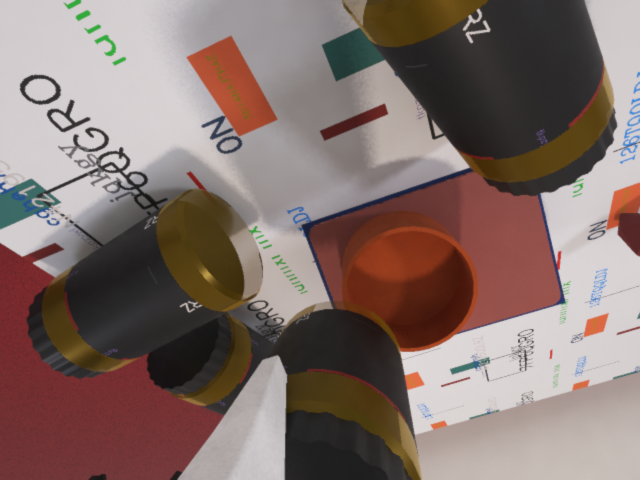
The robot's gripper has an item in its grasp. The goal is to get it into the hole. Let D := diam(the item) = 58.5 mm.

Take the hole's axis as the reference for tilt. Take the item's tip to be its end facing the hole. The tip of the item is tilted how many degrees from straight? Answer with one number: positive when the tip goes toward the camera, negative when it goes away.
-7.9°
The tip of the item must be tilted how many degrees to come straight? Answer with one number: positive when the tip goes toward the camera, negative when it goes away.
+7.9°
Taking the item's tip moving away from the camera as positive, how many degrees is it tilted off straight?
7.9°
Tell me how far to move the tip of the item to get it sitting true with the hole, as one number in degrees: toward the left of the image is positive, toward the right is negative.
2.5°
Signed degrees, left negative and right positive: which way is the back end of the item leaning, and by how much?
-2.5°
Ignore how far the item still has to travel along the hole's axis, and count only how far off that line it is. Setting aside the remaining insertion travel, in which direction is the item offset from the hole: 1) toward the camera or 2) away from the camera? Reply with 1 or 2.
2
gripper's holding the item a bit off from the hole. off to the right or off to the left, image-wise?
to the left
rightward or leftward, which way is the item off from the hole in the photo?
leftward
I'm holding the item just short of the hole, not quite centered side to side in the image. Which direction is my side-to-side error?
Leftward.
